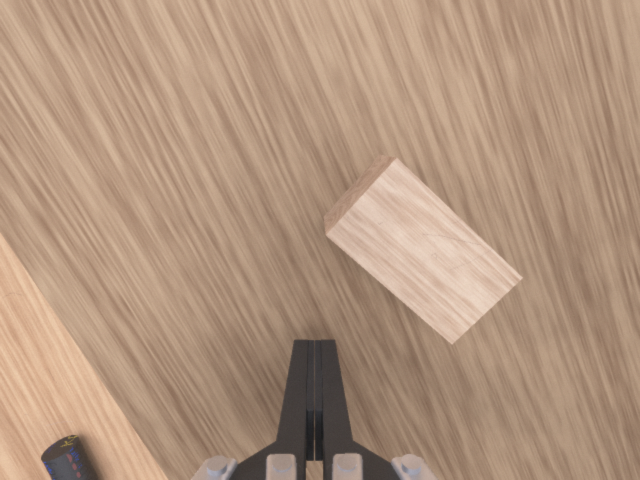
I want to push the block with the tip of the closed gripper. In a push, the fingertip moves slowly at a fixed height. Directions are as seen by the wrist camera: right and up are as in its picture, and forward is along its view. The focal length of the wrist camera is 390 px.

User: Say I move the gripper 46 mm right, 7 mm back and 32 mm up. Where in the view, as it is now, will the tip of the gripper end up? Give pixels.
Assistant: [436, 282]

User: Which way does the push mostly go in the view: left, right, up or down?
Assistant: right

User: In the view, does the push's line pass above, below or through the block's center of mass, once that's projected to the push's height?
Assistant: Below it

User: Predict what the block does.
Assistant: It slides, and turns counterclockwise by about 35° (seen from above).
